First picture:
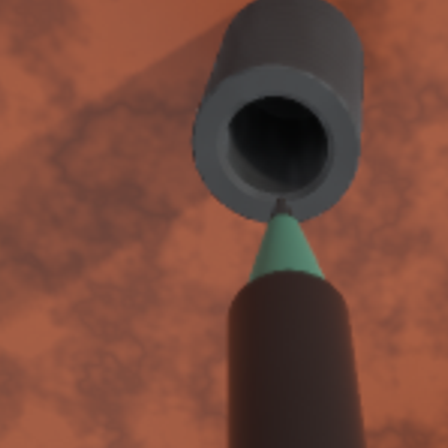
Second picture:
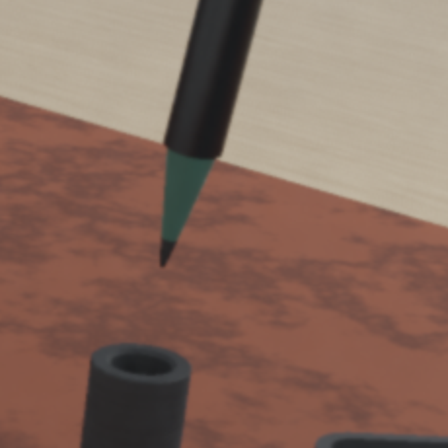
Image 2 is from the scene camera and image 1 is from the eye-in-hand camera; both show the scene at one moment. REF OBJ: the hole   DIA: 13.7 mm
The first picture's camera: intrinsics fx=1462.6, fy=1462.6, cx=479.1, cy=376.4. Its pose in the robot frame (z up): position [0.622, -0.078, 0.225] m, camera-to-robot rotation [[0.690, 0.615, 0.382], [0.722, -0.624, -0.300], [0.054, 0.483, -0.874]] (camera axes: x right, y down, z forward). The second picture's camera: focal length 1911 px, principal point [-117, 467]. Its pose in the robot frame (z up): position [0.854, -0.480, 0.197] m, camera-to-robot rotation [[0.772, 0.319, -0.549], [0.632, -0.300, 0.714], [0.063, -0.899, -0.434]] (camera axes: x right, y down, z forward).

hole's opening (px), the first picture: [276, 148]
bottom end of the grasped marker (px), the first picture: [281, 202]
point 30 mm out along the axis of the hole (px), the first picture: [258, 238]
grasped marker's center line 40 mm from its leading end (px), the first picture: [293, 390]
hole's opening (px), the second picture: [141, 361]
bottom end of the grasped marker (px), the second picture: [162, 266]
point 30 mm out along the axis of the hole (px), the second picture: [158, 232]
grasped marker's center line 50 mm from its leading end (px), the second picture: [219, 43]
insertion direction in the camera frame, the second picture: [-0.06, 0.90, 0.43]
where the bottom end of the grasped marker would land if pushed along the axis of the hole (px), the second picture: [149, 359]
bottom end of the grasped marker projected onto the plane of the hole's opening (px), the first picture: [291, 140]
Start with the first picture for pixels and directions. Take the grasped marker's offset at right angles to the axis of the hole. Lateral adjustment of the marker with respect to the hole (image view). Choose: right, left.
Left
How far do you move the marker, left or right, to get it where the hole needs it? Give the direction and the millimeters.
1.8 mm left
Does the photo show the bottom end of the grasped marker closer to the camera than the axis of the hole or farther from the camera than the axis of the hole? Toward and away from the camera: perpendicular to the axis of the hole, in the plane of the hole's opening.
closer
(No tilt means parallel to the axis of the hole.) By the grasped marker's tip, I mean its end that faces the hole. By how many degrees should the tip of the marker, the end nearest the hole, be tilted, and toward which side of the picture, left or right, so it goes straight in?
6° to the right
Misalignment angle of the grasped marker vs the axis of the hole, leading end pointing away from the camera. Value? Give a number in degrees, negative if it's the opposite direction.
-4
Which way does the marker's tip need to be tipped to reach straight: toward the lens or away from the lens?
Away from the lens, by 4°.
